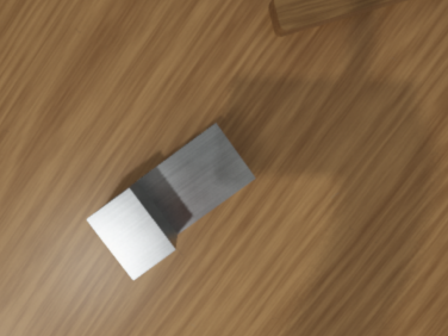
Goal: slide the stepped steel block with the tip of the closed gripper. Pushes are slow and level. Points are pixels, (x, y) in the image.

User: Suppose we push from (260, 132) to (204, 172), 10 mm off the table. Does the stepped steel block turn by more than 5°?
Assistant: No.
